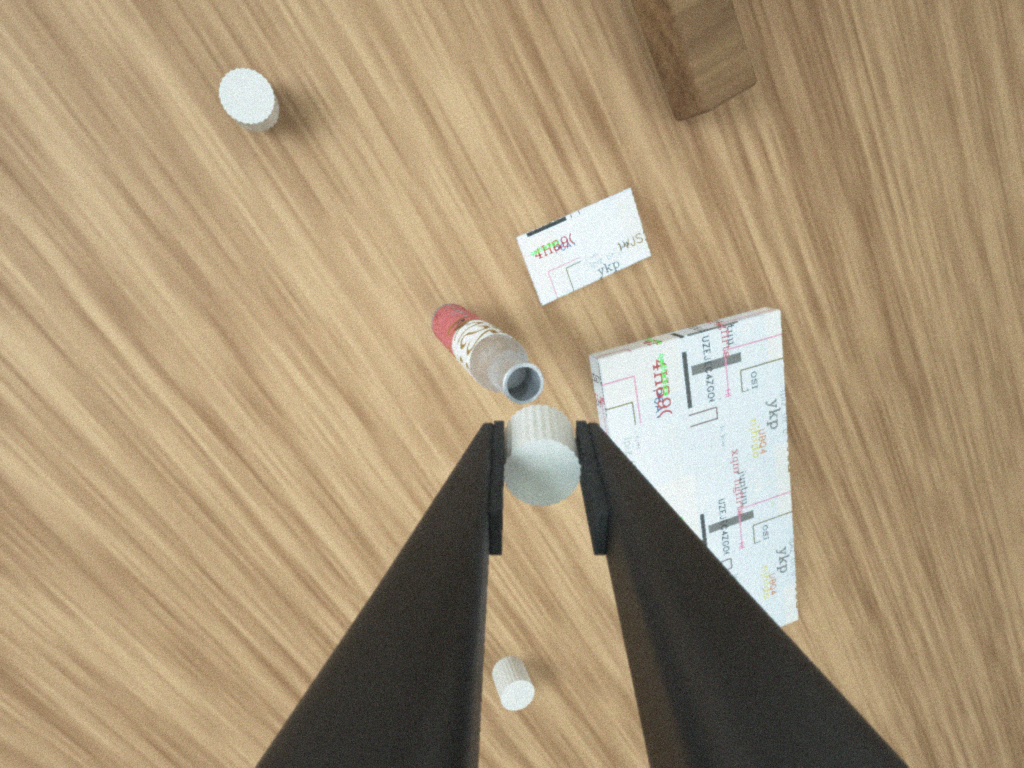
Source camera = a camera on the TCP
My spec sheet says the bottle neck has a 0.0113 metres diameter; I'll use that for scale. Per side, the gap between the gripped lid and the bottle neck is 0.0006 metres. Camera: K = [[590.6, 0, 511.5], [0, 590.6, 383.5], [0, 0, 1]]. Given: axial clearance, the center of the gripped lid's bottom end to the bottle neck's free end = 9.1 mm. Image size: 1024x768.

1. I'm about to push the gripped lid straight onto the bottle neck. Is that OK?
Not yet. Tilt the gripped lid's back end 15° right and 8° up in the image, pivoting on its leading end. Move the gripped lid 1.2 mm left and 11.4 mm up in the image. Then slide it straight on.
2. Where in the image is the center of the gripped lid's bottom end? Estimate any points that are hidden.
(538, 435)
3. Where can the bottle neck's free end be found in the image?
(524, 383)
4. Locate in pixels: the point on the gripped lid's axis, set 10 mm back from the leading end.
(540, 455)
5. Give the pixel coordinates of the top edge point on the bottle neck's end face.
(524, 363)
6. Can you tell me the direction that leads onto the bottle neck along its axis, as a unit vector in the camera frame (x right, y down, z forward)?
[-0.27, -0.24, 0.93]
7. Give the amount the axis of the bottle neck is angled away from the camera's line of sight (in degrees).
22
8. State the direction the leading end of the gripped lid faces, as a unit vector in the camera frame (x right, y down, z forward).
[0.00, -0.39, 0.92]
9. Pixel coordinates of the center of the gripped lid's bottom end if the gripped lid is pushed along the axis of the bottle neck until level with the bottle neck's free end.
(528, 424)
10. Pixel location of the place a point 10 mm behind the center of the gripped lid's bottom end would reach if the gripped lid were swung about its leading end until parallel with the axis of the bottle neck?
(551, 449)
